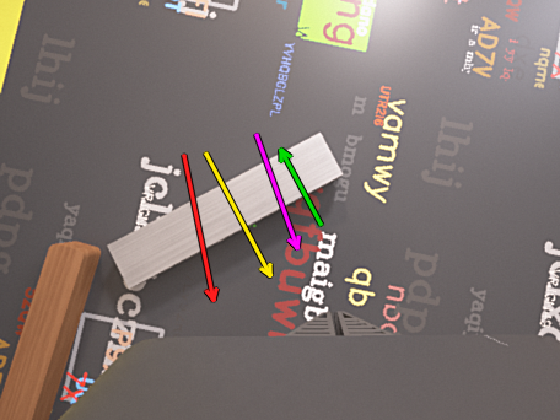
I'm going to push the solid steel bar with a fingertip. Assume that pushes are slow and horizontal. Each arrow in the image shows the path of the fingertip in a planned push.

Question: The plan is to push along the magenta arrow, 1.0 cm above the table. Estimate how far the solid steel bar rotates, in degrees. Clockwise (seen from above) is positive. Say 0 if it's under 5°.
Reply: 45
